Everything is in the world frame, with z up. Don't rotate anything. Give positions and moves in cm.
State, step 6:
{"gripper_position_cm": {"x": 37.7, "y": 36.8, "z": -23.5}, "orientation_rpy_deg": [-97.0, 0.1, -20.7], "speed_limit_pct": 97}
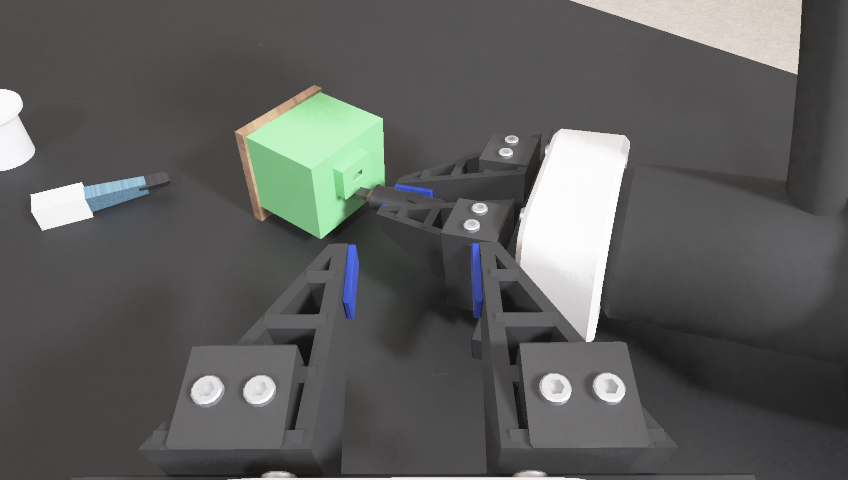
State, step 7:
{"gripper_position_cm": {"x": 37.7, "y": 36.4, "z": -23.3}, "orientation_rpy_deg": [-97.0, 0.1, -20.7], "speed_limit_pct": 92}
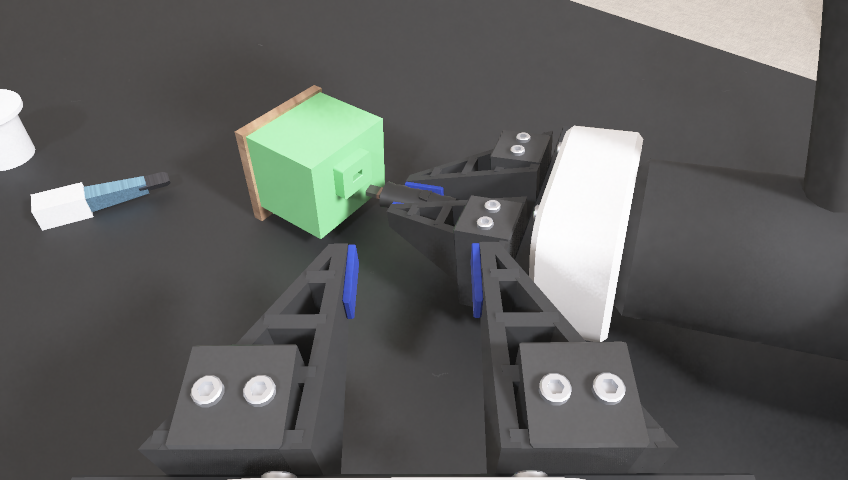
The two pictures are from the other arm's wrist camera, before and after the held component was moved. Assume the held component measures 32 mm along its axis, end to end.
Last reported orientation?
[-97.0, 0.1, -20.7]
